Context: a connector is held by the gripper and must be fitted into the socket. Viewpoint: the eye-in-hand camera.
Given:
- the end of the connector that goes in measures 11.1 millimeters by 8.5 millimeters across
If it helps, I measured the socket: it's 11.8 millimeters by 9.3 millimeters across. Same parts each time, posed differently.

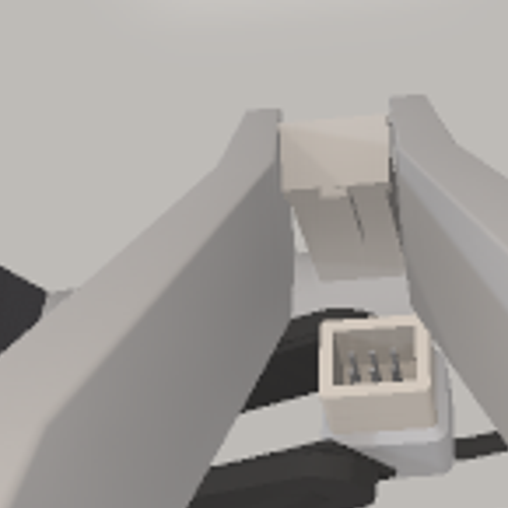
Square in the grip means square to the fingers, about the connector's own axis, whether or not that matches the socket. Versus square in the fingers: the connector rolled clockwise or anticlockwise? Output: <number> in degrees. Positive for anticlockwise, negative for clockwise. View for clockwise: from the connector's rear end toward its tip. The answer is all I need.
-3

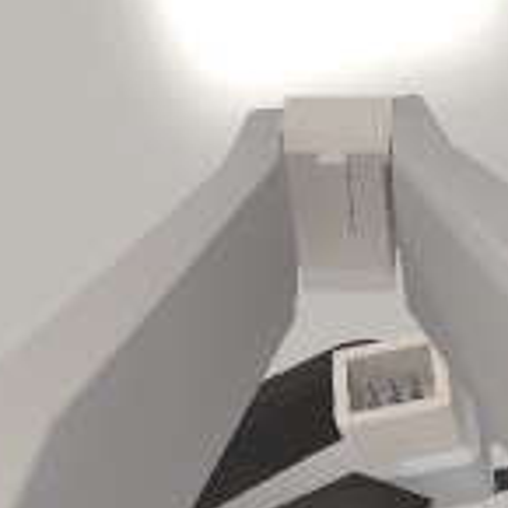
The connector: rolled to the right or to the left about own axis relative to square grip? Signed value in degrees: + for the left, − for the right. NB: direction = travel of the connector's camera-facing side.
8

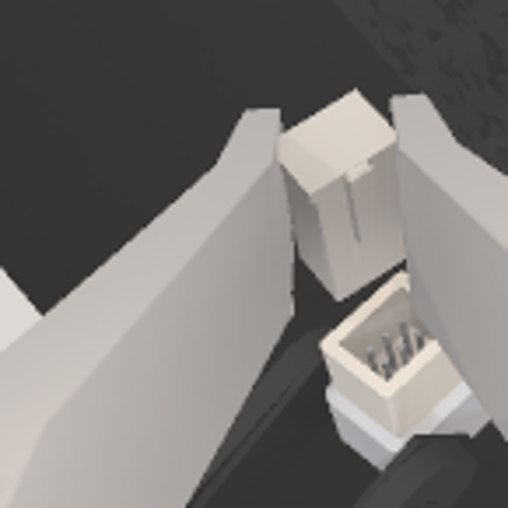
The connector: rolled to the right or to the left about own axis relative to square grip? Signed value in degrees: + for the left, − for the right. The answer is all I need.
-31

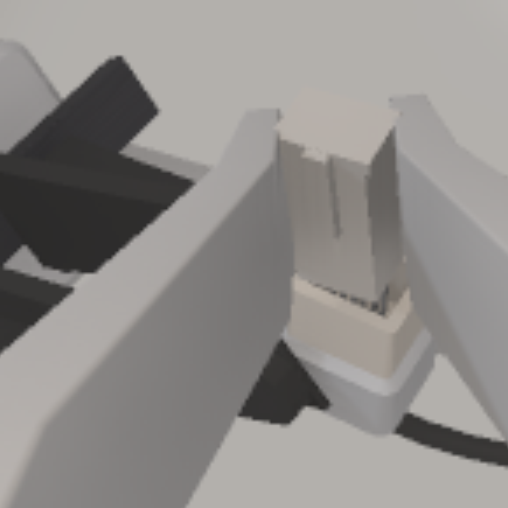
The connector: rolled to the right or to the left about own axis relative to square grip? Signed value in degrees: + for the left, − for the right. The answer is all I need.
29

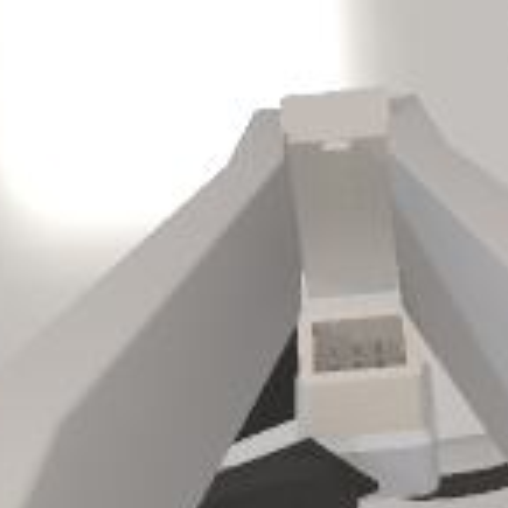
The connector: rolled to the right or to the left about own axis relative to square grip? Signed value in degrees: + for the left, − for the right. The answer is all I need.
0

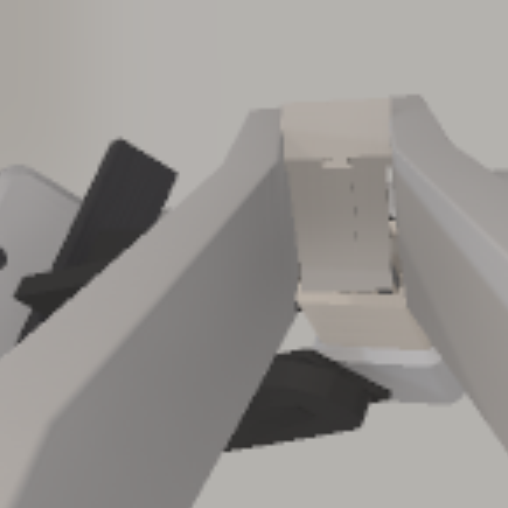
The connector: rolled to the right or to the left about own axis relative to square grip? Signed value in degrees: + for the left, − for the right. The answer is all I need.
3

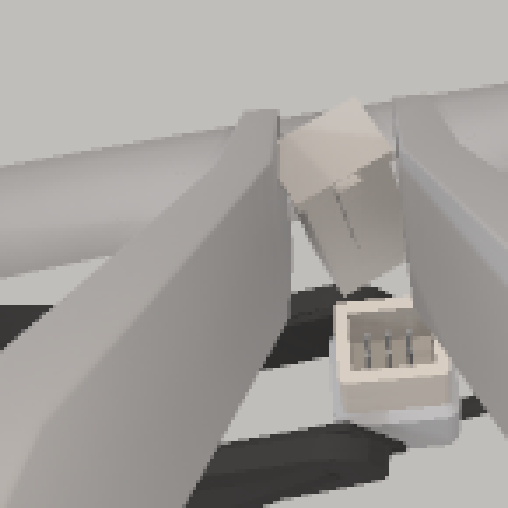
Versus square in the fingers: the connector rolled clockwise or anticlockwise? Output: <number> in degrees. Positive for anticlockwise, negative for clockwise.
24

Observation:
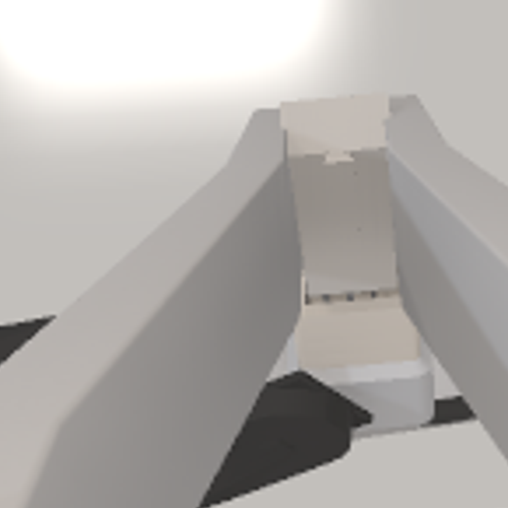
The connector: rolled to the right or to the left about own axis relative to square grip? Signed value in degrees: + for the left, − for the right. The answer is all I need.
0
